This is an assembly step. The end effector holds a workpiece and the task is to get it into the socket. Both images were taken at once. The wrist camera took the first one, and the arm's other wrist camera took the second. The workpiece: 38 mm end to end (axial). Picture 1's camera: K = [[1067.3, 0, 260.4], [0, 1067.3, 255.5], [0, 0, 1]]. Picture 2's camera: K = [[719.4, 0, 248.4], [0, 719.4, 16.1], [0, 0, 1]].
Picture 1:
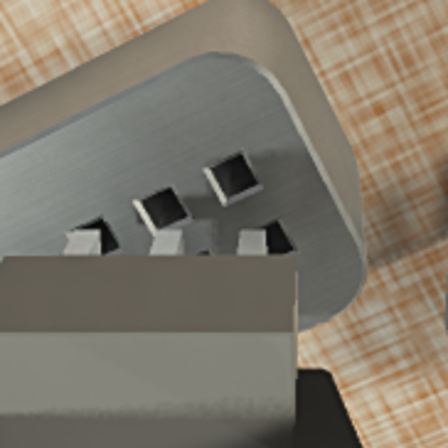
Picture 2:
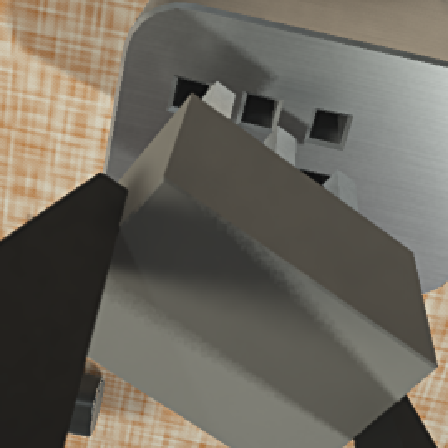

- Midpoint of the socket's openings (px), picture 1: (182, 243)
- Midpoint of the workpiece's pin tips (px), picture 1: (173, 278)
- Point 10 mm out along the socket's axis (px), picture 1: (174, 272)
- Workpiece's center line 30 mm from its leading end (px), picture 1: (143, 390)
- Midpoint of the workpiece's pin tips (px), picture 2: (256, 165)
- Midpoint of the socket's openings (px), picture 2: (251, 143)
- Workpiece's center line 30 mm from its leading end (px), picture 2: (240, 297)
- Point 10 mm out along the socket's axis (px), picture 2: (247, 175)
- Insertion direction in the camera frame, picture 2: [0.08, -0.33, 0.94]
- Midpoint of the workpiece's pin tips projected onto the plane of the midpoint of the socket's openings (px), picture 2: (260, 138)
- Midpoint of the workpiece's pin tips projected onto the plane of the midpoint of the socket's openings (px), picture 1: (179, 253)
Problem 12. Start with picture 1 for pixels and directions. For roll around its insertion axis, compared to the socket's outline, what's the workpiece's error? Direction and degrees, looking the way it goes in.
Clockwise 25°
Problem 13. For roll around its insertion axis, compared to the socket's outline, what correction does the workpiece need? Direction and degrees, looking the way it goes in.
Counterclockwise 25°
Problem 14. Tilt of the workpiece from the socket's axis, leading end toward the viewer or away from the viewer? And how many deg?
0°
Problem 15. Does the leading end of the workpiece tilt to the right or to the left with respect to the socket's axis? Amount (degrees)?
0°
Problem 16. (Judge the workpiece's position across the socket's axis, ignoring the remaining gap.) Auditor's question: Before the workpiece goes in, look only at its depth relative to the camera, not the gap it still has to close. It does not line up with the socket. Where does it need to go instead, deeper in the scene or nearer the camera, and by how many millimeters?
Nearer the camera, 1.8 mm
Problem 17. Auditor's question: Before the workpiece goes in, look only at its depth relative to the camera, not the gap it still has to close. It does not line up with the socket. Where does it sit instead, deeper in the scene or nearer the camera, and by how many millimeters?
Deeper in the scene, 1.8 mm
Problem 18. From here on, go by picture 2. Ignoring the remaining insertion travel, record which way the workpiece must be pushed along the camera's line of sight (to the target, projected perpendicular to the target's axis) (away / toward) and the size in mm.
Away, 1.2 mm
